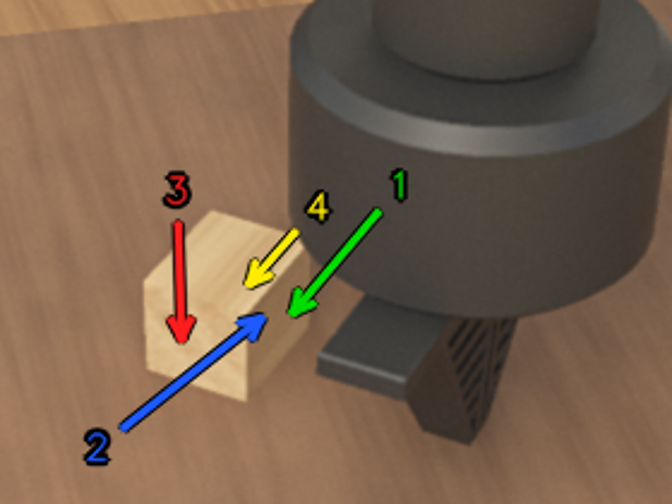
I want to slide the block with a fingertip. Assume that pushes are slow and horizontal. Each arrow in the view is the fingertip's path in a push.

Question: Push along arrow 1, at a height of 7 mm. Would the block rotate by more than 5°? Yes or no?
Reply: Yes
